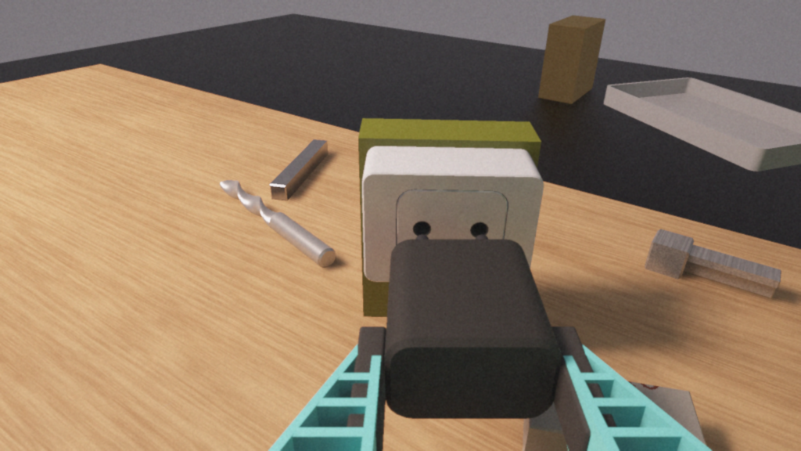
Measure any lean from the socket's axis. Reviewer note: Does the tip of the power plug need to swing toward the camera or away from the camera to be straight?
The tip needs to swing 1.9° toward the camera.

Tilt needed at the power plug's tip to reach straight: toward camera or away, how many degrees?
Toward, 1.9°
